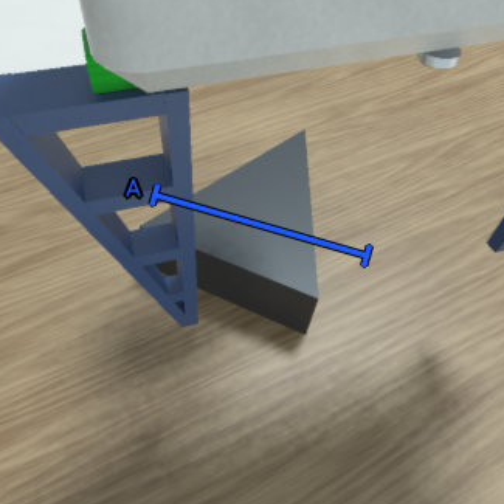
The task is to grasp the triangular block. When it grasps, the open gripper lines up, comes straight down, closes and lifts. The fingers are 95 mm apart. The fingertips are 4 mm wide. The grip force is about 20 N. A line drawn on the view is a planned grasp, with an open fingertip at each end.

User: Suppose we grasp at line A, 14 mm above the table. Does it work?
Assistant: Yes
